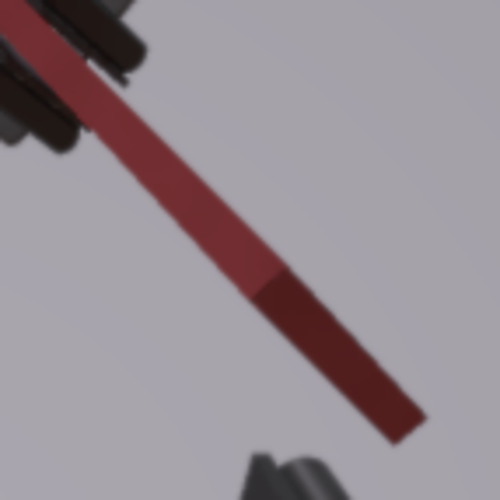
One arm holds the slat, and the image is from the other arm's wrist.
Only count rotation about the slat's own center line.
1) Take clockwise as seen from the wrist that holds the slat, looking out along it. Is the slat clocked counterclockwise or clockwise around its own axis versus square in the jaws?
counterclockwise
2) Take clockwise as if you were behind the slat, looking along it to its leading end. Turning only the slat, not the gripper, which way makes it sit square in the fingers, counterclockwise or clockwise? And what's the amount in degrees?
4° clockwise
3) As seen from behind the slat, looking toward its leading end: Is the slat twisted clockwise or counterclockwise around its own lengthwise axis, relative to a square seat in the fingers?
counterclockwise
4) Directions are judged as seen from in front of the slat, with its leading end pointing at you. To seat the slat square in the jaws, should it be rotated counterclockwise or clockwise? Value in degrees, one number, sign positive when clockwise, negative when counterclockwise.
-4
